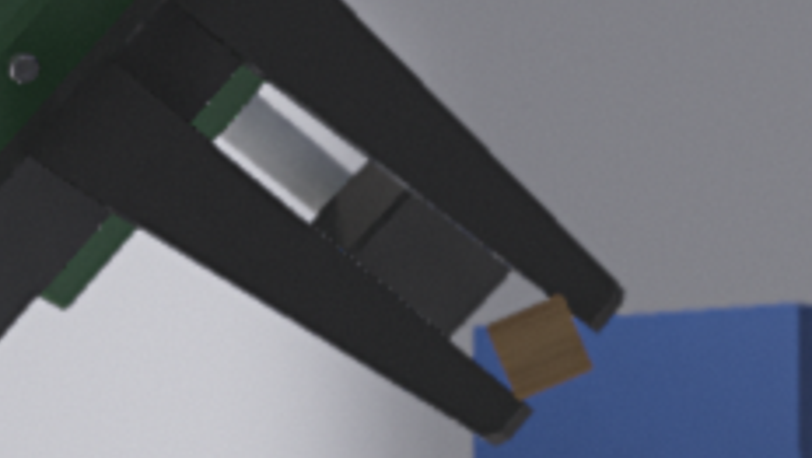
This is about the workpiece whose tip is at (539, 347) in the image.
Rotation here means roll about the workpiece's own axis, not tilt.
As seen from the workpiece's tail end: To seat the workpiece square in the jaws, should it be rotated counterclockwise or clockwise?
Clockwise
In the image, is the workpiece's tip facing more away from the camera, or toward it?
Toward
